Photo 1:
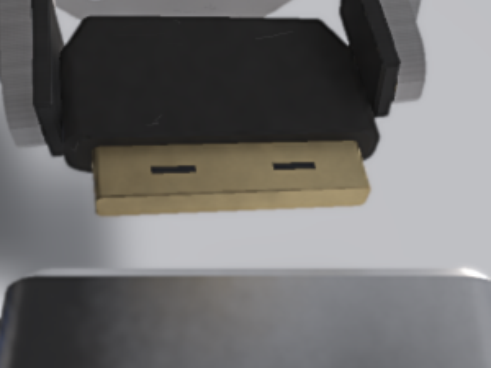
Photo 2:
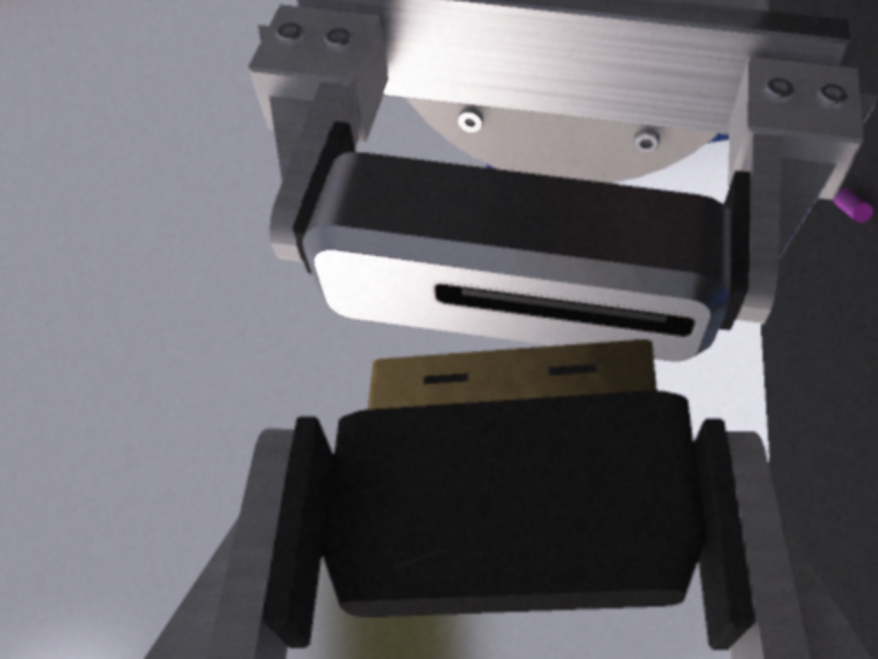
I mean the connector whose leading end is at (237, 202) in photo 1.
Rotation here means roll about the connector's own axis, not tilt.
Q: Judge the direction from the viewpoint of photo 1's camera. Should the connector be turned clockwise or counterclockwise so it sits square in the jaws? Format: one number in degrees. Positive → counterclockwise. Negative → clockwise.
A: 8
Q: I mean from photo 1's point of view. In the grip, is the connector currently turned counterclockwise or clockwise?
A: clockwise
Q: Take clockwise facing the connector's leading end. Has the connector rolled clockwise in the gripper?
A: yes
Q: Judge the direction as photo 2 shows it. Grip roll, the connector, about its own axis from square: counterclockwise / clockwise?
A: counterclockwise
